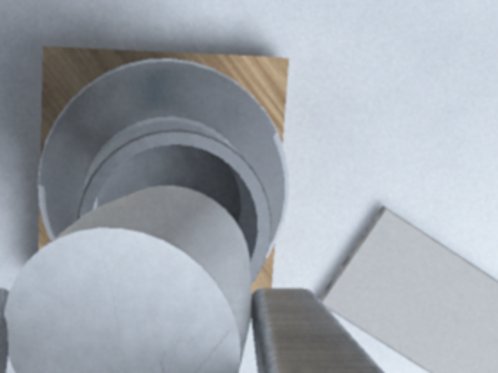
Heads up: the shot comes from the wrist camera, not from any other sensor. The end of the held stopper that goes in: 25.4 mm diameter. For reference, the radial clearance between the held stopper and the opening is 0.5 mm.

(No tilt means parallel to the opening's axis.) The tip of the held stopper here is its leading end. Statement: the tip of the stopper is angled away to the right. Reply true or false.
true

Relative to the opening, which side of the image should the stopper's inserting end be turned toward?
Left

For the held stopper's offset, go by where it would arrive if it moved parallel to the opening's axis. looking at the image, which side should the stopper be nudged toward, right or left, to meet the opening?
right

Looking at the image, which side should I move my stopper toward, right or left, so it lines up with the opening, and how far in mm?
Right, 1.5 mm

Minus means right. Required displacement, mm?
-1.5 mm

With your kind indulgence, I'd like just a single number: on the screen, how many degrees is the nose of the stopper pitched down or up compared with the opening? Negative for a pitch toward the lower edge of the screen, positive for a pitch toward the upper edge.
+10°

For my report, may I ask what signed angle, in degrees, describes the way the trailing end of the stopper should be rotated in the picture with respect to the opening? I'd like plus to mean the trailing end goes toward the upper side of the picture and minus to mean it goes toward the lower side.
+10°
